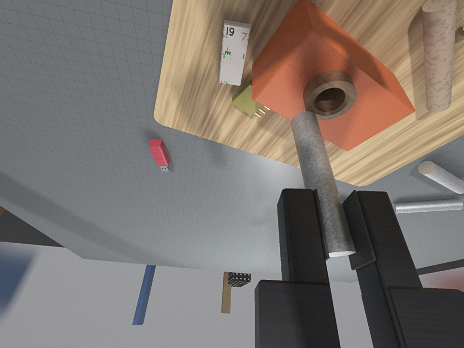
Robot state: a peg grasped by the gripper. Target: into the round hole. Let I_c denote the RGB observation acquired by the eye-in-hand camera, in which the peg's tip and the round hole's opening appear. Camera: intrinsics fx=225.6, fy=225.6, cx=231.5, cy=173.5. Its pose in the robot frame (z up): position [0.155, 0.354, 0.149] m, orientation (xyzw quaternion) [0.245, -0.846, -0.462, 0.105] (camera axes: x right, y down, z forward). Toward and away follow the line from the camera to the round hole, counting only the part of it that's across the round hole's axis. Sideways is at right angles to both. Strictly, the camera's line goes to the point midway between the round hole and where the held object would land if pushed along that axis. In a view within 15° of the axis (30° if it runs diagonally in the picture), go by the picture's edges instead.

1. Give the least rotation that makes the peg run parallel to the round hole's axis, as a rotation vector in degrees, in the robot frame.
[2, 7, 0]

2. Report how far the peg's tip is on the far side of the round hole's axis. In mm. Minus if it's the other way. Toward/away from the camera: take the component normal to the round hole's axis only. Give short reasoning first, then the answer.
Tip at (303, 120), round hole at (330, 102)
Gap along the axis ≈ 2.4 mm
Pushed straight in, it lands at (302, 117)
Its miss has a component of 6.4 px away from the camera
Scale that way ≈ 1.32 px/mm
Offset = 6.4 / 1.32 = 4.8 mm
Answer: +4.8

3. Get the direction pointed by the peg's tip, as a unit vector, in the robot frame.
[0.12, -0.03, -0.99]

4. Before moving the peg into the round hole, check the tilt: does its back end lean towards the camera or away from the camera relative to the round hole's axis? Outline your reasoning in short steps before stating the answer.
If it were straight, the peg would be seen about 45° from end-on
It's seen about 52° from end-on
Its back end leans 52 - 45 = 7° away from the camera, so its tip points towards the camera
Answer: Away

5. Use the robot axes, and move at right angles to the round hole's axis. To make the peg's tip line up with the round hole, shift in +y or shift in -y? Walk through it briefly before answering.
Move right ≈ 15.3 mm, along [-0.54, -0.84, 0.00]
Move away from the camera ≈ -4.9 mm, along [-0.84, 0.54, 0.00]
y: 15.3 × -0.84 + -4.9 × 0.54 = -15.5 mm
Answer: -y

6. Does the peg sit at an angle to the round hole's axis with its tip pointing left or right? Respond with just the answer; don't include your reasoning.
Left

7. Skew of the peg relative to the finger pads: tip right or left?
Left
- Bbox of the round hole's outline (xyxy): [314, 89, 346, 113]
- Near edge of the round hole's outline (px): (328, 90)
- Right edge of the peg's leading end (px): (316, 116)
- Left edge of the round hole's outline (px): (314, 107)
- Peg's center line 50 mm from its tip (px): (324, 202)
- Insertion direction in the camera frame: [0.05, -0.83, 0.55]
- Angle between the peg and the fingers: 7°
